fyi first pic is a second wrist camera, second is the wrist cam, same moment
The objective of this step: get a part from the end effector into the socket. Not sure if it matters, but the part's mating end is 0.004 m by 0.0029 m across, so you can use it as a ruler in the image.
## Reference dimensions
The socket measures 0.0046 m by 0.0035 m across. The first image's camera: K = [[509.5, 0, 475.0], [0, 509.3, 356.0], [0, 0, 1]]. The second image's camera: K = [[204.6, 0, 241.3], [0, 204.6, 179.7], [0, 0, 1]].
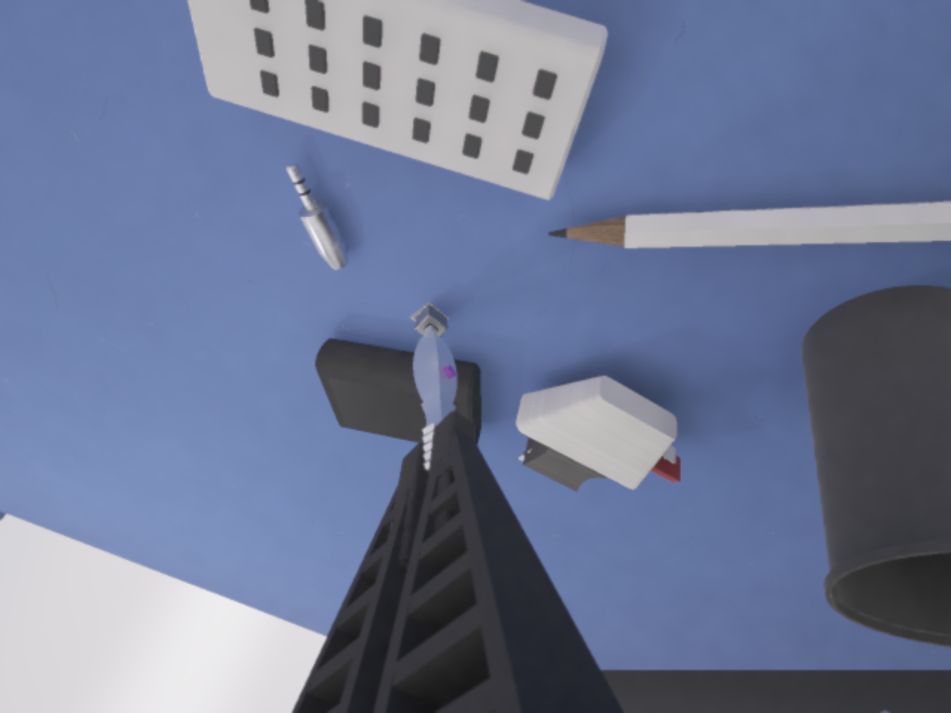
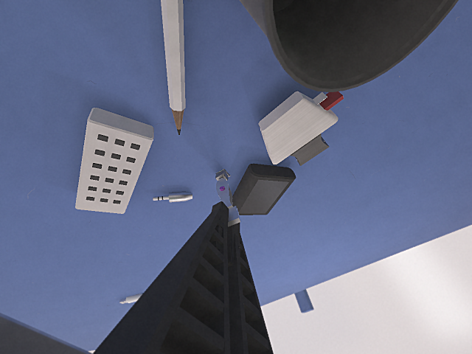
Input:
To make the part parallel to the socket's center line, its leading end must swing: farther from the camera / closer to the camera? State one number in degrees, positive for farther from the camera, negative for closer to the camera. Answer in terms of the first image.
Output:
10
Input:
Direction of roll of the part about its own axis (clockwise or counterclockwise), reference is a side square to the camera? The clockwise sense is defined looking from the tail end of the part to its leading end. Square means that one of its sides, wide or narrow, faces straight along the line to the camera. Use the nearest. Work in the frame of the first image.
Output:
Counterclockwise
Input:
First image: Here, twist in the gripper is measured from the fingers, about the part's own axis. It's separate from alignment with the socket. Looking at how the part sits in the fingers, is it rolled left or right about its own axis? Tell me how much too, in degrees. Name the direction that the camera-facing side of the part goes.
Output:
Unclear from this view: somewhere between 4 degrees left and 30 degrees right. A closer look or another angle would help.
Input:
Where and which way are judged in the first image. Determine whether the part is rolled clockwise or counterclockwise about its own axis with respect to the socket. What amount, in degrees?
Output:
Unclear from this view: probably between 37 degrees clockwise and 3 degrees clockwise. I'd look again from closer, or from another side.
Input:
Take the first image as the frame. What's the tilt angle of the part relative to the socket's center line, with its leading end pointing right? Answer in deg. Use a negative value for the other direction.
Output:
-3
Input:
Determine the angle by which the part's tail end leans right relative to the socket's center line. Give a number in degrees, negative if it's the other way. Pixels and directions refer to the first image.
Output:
3
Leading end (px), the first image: (431, 330)
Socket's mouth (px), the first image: (431, 329)
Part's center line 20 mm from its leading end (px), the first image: (434, 368)
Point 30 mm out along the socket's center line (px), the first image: (431, 375)
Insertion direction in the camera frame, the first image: [-0.08, -0.49, 0.87]
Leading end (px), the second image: (221, 179)
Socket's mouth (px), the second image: (221, 179)
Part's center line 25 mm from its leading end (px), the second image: (224, 193)
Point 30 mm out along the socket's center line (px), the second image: (218, 196)
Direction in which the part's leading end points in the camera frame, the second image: [-0.19, -0.44, 0.88]
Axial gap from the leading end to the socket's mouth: 0.6 mm
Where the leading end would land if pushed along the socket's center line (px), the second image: (221, 179)
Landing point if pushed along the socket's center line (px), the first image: (431, 329)
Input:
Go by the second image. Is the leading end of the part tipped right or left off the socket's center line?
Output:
Left
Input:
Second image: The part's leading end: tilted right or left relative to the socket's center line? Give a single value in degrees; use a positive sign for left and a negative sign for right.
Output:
10
